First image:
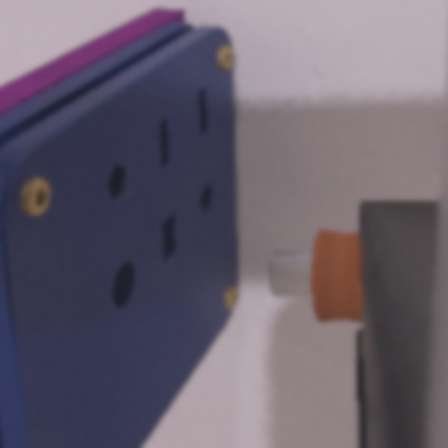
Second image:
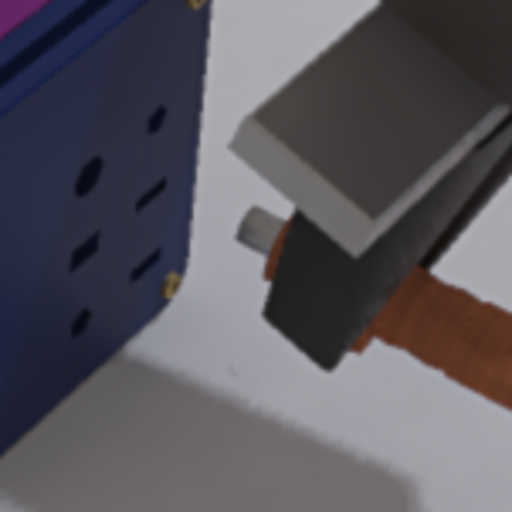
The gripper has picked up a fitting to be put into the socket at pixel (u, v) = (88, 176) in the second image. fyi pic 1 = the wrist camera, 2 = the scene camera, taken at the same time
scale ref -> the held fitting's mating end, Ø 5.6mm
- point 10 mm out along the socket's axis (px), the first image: (190, 297)
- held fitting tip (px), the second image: (246, 222)
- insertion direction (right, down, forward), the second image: [-0.78, -0.45, 0.43]
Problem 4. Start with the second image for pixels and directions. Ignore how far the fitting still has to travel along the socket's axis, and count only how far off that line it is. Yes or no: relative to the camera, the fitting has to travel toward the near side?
Yes
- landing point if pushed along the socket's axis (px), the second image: (116, 151)
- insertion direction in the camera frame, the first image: [-0.93, -0.08, 0.34]
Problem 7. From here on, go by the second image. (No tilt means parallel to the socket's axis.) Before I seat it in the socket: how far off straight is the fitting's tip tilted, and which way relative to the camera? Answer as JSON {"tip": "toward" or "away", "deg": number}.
{"tip": "toward", "deg": 8}
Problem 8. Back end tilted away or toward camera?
away
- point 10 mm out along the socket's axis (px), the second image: (147, 209)
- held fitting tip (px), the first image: (274, 273)
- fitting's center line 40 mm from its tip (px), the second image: (509, 361)
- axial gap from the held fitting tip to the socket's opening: 22 mm
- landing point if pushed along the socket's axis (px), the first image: (119, 246)
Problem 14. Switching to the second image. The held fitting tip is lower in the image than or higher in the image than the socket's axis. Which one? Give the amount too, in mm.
higher, 5 mm
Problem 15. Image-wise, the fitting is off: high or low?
High
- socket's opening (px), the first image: (123, 284)
